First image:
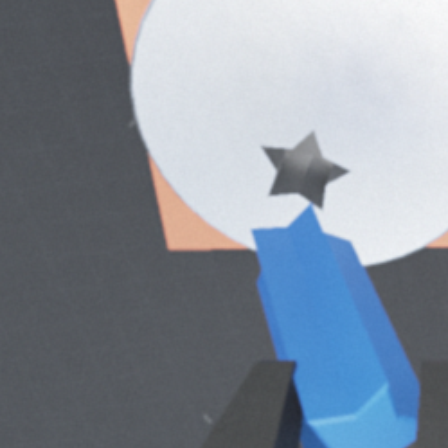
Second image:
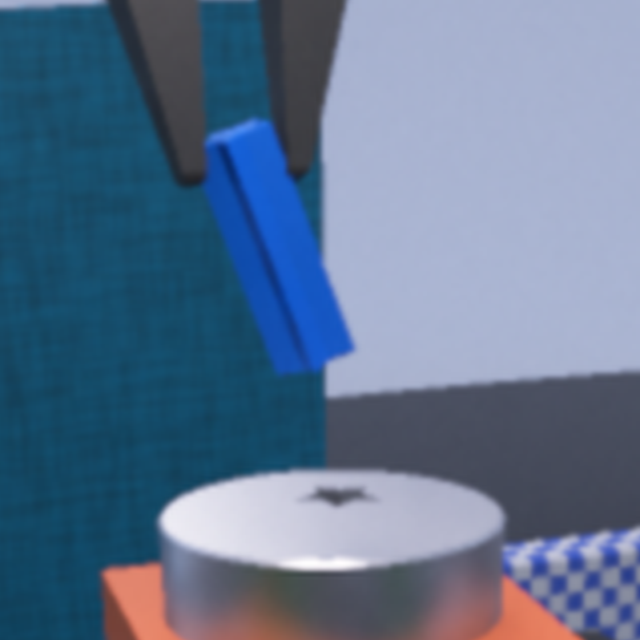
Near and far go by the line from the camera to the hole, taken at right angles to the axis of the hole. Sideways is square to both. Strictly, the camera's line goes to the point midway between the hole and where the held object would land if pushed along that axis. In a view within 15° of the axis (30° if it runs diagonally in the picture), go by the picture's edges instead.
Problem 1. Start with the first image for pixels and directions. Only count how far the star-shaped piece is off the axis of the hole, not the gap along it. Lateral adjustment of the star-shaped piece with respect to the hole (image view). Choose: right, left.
Left

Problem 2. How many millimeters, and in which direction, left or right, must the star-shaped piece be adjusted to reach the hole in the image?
3 mm, left

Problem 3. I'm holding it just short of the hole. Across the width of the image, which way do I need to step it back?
To the left.

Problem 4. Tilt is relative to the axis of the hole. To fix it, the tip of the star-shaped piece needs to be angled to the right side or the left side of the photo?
It needs to be angled to the right side.
